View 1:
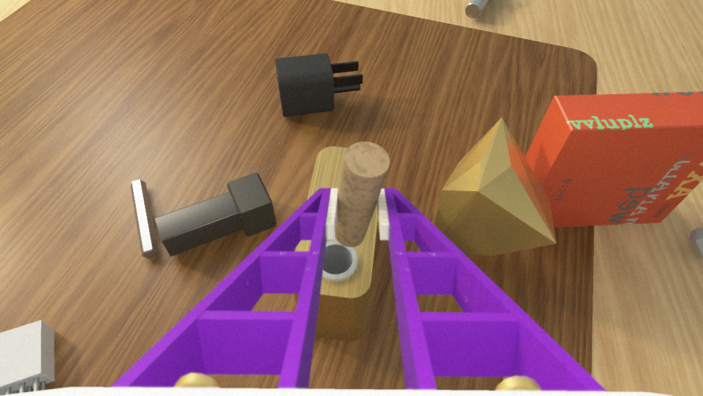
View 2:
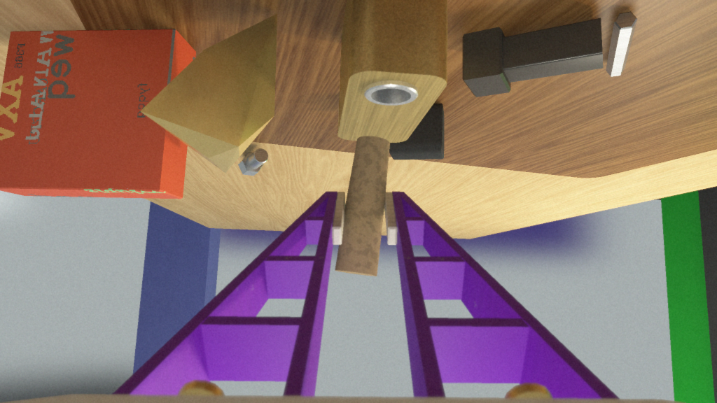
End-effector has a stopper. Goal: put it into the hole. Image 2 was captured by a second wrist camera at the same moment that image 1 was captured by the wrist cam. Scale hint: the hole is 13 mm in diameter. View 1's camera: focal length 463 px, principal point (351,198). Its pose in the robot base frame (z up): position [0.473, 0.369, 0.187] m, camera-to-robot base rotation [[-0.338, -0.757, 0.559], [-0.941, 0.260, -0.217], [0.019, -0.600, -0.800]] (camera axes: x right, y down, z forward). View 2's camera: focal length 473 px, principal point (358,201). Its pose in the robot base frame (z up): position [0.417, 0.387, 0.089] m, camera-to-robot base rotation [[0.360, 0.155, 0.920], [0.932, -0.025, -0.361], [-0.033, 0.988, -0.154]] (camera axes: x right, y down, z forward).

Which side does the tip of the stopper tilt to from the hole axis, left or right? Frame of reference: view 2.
Right
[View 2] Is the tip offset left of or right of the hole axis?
Left
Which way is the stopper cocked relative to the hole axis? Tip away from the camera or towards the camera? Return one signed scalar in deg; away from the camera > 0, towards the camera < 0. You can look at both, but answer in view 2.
+2.4
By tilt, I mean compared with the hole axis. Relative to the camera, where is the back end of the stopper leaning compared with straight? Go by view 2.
Toward the camera
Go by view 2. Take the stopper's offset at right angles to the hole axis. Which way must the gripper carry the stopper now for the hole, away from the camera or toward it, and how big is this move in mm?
Toward the camera, 1.8 mm.
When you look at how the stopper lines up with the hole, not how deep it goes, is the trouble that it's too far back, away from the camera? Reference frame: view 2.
Yes
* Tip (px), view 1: (349,234)
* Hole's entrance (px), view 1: (335,259)
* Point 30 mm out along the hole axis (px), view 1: (334,213)
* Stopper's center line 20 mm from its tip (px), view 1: (357,203)
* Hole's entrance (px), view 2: (390,96)
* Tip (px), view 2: (373,141)
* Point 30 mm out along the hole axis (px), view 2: (388,187)
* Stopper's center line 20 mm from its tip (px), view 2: (365,201)
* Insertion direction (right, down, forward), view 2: [0.03, -0.99, 0.15]
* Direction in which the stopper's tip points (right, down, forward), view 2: [0.13, -0.97, 0.19]
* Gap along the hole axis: 14.7 mm
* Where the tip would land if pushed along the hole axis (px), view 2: (374,98)
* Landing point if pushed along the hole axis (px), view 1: (349,254)
